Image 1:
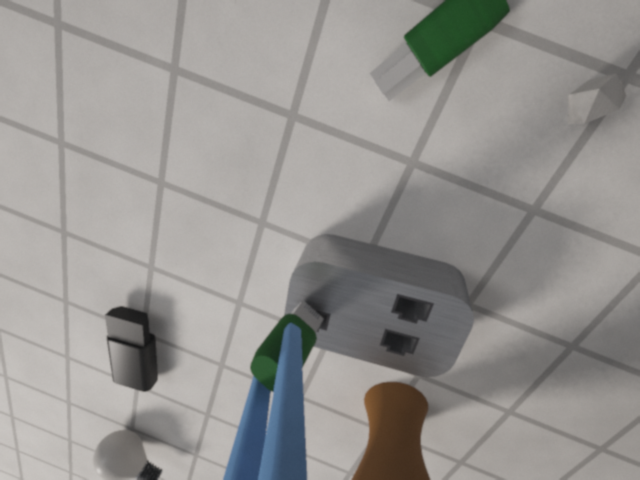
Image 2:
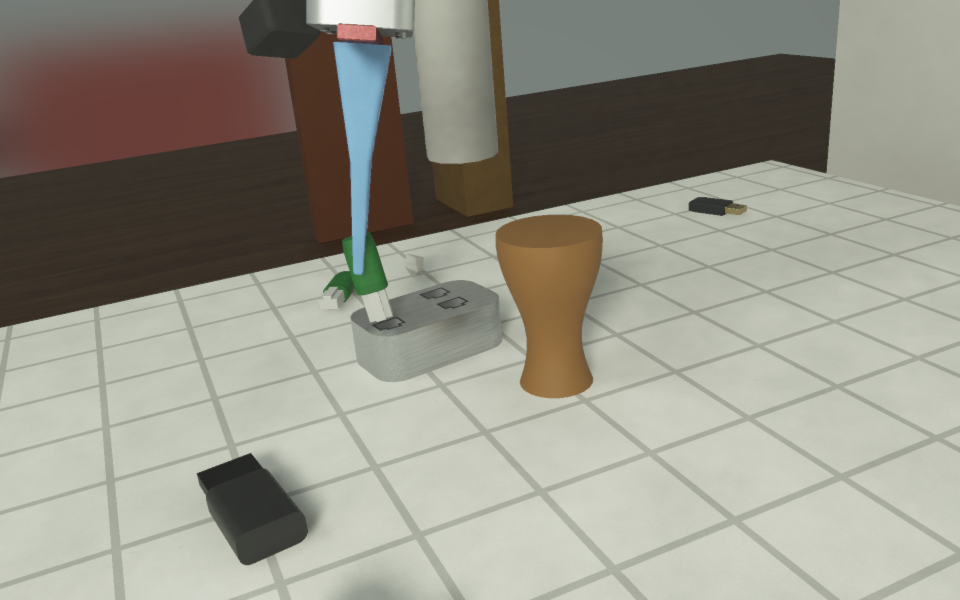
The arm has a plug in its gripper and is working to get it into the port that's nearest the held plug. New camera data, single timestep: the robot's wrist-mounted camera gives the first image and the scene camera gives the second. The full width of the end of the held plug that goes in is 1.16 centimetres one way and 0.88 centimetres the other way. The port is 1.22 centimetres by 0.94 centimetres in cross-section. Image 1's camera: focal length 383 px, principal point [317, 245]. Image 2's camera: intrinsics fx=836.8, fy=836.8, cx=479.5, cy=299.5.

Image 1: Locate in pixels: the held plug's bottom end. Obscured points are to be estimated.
[308, 313]
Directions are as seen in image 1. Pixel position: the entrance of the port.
[312, 317]
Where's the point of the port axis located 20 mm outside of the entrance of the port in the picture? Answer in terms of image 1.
[301, 350]
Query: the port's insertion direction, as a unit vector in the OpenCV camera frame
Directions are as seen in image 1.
[0.20, -0.46, 0.86]
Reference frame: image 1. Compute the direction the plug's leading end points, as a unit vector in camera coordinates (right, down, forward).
[0.26, -0.28, 0.93]
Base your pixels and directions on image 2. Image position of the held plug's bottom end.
[381, 317]
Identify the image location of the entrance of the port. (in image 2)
[388, 323]
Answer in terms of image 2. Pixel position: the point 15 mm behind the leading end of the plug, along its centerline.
[372, 290]
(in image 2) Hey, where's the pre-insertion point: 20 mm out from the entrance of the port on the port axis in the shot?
[383, 286]
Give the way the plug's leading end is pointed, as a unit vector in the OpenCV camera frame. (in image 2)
[0.26, 0.93, 0.28]
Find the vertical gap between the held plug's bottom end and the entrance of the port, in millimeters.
2.5 mm
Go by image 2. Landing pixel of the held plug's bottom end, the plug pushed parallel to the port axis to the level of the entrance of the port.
[382, 322]
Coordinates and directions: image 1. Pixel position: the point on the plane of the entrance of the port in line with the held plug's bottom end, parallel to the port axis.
[309, 310]
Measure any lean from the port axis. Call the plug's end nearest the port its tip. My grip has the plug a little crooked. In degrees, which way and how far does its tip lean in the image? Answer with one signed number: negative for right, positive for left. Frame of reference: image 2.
-9°
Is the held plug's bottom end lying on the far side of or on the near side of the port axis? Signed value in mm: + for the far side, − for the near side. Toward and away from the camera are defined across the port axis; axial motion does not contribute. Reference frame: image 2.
2.7
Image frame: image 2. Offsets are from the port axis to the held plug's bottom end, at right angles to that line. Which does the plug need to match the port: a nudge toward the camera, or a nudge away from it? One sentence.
It needs a nudge toward the camera.
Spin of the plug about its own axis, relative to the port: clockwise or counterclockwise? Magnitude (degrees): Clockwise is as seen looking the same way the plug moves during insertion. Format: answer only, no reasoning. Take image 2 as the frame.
clockwise, 27°
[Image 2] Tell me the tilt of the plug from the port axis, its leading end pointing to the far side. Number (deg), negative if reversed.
-7
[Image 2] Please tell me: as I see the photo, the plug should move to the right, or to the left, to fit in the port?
To the right
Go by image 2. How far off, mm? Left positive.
3.1 mm
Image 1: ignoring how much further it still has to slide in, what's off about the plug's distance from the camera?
it's too close
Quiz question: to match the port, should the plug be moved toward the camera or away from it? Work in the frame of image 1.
Away from it
